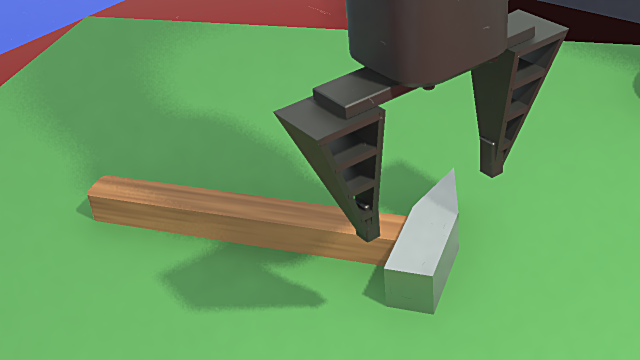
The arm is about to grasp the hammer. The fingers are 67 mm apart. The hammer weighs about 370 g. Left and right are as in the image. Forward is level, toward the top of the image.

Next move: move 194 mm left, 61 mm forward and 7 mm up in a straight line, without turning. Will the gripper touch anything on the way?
No
